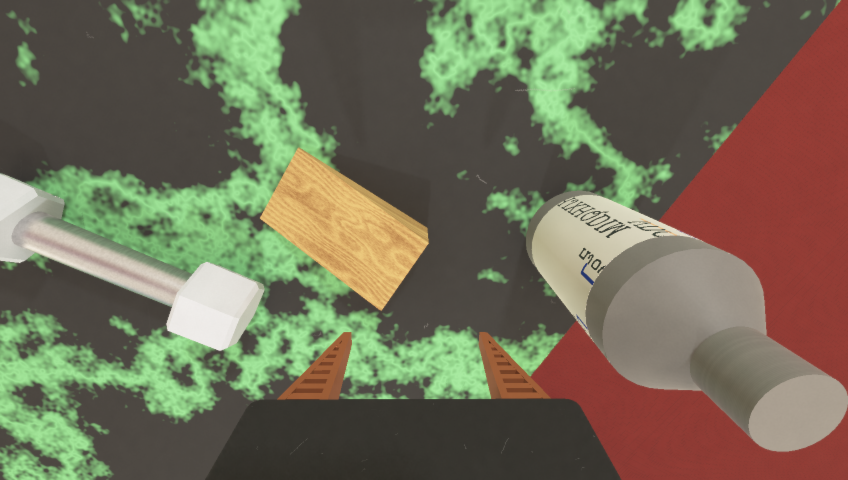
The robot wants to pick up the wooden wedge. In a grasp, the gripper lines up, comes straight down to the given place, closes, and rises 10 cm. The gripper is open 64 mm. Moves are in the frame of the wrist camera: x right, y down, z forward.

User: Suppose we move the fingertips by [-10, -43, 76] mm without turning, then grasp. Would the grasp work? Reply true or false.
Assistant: false

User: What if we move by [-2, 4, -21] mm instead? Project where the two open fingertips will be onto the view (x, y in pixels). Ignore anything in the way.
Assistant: [337, 360] and [481, 360]

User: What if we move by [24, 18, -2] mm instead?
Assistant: [398, 377] and [527, 376]
